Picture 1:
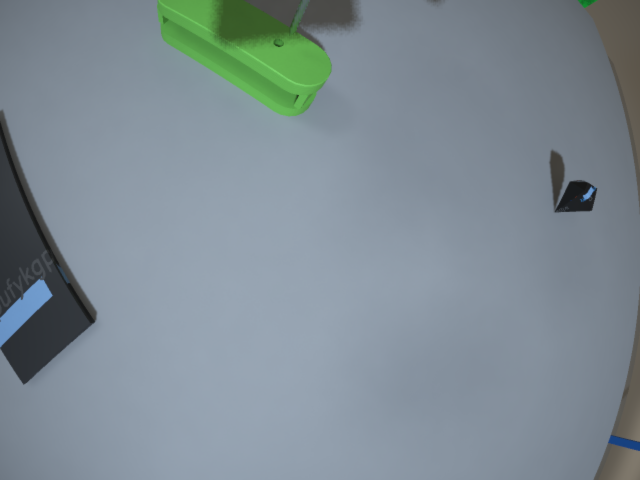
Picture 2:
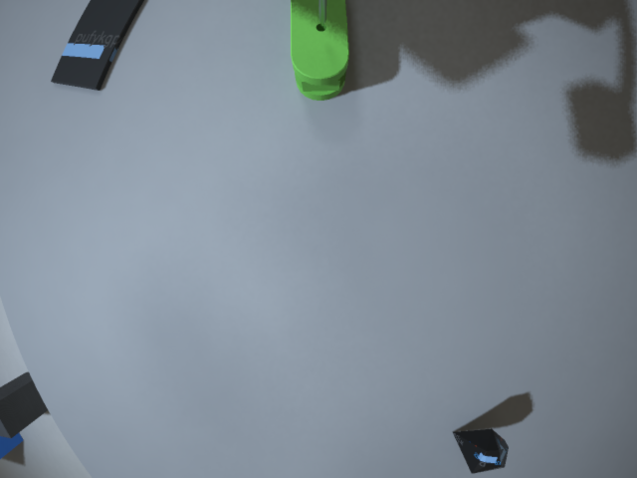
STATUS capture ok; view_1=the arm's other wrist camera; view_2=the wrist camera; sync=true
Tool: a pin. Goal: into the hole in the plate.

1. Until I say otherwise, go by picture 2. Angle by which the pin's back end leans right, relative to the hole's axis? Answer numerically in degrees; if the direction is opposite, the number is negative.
0

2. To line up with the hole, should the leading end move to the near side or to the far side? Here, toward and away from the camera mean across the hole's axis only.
far side

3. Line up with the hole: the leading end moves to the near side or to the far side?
far side

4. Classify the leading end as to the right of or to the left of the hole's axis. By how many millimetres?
0.6 mm right

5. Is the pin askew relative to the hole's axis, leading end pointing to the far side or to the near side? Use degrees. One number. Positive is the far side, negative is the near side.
0
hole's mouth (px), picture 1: (278, 42)
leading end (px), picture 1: (290, 36)
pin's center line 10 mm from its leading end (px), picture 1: (297, 17)
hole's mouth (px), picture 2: (321, 27)
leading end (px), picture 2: (322, 25)
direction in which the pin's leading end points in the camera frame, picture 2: [0.00, -0.07, 1.00]
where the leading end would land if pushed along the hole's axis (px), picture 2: (322, 33)
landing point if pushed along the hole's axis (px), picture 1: (285, 46)

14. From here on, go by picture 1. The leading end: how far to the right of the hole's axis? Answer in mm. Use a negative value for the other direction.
3.0

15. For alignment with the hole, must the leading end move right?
no
